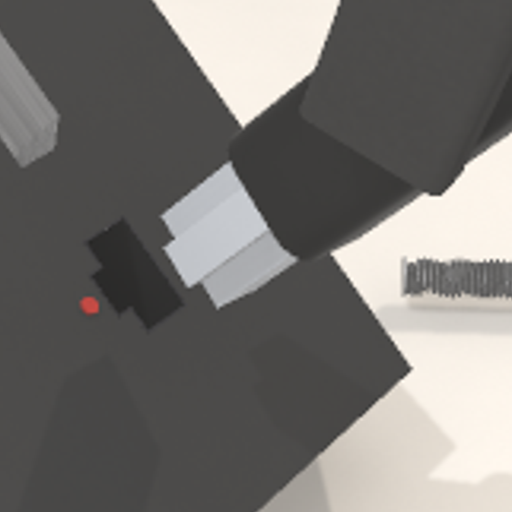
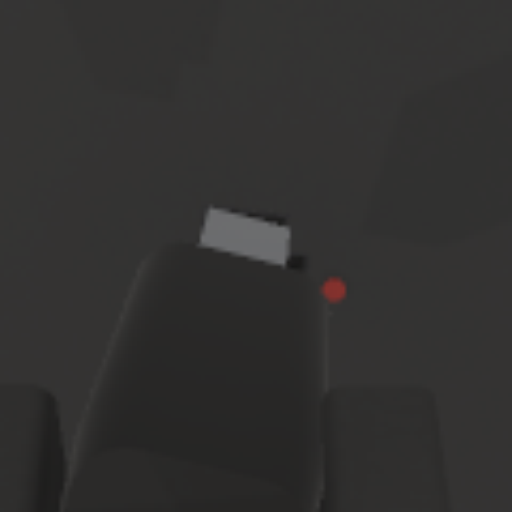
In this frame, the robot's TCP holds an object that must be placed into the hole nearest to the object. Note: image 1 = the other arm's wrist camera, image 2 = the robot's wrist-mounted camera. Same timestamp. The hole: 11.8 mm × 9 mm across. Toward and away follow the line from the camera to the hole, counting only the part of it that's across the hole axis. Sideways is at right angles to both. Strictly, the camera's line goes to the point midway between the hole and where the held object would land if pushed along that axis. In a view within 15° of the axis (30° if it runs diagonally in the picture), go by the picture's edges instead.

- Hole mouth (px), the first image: (135, 274)
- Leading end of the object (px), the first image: (207, 254)
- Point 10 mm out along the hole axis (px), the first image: (187, 237)
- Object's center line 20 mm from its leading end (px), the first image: (324, 166)
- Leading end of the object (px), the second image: (232, 284)
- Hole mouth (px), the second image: (238, 278)
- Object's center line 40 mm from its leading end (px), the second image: (187, 505)
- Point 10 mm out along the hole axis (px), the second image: (235, 314)
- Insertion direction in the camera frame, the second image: [0.01, -0.38, 0.93]
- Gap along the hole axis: 10.5 mm
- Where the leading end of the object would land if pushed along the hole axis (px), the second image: (236, 248)
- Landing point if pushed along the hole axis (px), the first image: (152, 292)

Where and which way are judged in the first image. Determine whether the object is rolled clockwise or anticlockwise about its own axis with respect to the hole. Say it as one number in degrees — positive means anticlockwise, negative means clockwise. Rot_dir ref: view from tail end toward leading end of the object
-8

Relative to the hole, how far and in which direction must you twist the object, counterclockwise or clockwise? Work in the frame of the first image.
Twist it 8° counterclockwise.

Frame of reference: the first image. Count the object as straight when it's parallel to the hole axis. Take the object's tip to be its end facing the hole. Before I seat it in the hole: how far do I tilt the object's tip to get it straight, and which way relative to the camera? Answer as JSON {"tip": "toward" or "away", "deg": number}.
{"tip": "away", "deg": 2}

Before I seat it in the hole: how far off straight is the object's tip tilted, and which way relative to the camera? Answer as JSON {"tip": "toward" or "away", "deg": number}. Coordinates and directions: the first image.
{"tip": "toward", "deg": 2}

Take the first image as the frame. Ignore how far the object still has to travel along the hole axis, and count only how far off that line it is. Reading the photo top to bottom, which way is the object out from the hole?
Toward the bottom

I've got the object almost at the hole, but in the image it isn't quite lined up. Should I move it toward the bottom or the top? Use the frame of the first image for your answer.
top

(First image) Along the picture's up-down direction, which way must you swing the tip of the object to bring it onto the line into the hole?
Upward

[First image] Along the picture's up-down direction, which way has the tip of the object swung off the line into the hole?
Downward

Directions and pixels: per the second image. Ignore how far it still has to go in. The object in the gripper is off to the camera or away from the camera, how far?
To the camera, 2.7 mm.
